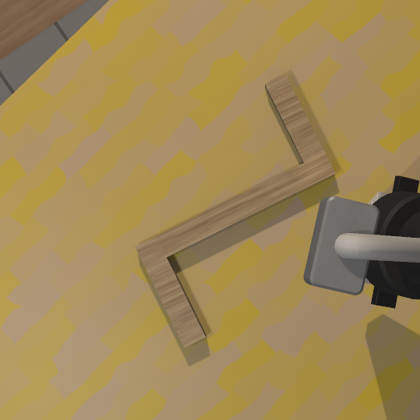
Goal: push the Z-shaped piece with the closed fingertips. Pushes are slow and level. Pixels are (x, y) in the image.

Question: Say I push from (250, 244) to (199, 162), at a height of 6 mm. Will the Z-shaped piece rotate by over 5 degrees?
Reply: Yes.
